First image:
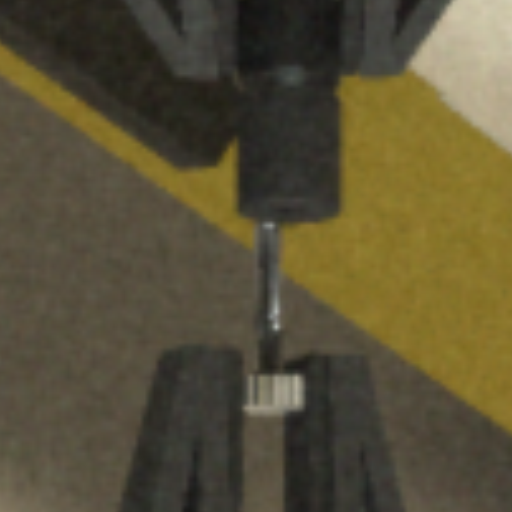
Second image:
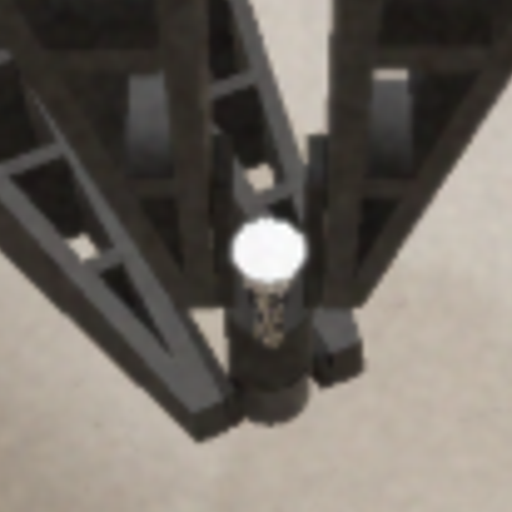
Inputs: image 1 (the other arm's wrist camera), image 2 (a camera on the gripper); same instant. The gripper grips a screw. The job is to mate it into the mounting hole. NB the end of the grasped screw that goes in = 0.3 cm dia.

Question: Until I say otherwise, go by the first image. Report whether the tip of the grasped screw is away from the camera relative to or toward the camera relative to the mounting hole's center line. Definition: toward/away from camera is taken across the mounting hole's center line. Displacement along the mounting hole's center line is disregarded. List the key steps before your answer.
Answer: The first image: leading end at [267, 225], mounting hole at [288, 214]
The second image: leading end at [269, 335], mounting hole at [269, 297]
Let g be the gap along the axis, d the offset away from the first image's camera, and s the offset to the right in the first image
s ≈ -2.1 mm
In the first image it looks 1.1 mm out along the axis: 0.98 g + 0.21 d = 1.1
In the second image it looks -4.3 mm out along the axis: 0.51 g - 0.78 d + 0.36 s = -4.3
Solving: g = 0.1 mm, d = 4.6 mm
So: away
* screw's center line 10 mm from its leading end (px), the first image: [267, 325]
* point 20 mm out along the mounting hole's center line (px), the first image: [288, 424]
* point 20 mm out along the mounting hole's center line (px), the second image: [268, 199]
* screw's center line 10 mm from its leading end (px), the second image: [269, 289]
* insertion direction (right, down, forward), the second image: [0.01, 0.55, 0.83]
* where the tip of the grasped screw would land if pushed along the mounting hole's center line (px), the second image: [269, 336]
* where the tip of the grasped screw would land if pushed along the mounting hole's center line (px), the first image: [267, 223]
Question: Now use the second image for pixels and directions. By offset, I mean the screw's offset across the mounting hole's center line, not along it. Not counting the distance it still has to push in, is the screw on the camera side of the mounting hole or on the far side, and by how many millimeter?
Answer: On the camera side, 5.0 mm.
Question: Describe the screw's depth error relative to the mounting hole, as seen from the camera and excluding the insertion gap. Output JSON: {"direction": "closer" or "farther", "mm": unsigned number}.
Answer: {"direction": "closer", "mm": 5.0}
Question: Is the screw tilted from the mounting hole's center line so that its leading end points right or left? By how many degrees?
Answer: 0°
